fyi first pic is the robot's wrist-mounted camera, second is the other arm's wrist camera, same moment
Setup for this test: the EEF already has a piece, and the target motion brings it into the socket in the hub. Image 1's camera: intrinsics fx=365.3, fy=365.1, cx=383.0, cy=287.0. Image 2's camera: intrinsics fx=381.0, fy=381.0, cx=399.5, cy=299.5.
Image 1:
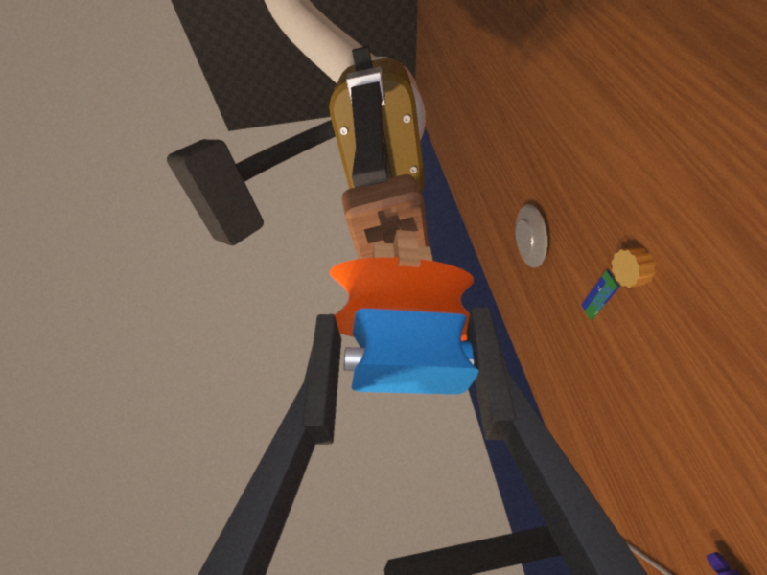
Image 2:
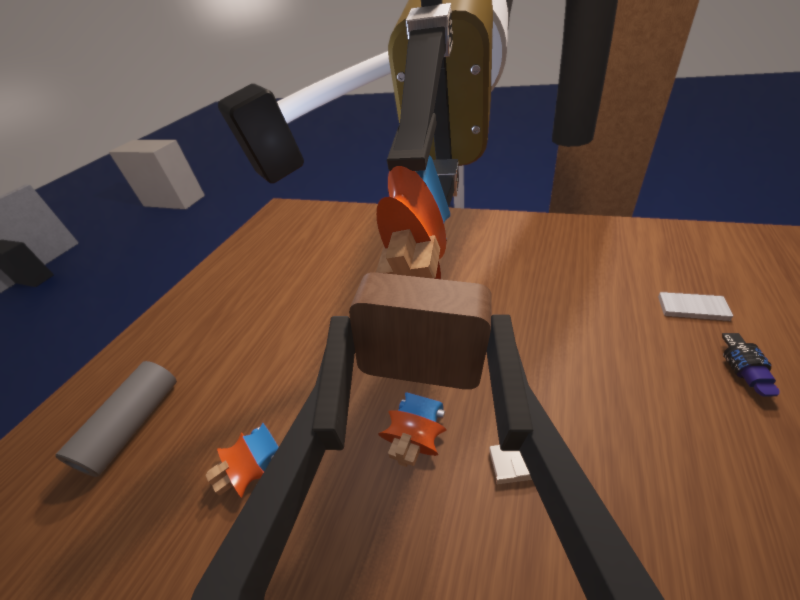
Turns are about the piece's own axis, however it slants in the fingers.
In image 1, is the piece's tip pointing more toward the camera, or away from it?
away
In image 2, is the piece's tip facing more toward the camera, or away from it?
toward
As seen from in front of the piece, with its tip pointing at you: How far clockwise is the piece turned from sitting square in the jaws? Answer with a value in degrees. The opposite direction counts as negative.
-12.4
